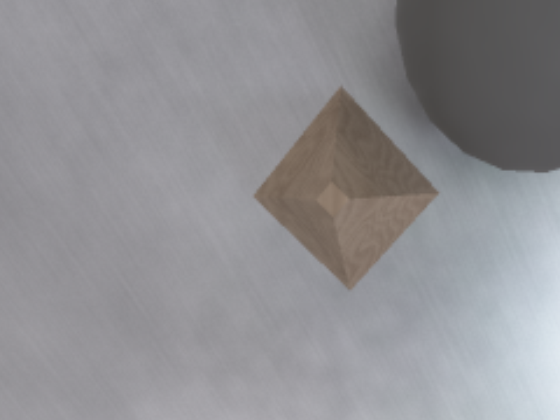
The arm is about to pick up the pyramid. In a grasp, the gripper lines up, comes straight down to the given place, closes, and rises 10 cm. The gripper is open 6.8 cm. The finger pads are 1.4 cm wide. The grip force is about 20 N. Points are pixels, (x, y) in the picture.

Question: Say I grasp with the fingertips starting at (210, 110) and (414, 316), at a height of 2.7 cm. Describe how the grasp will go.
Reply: It's held firmly, and lifts cleanly.
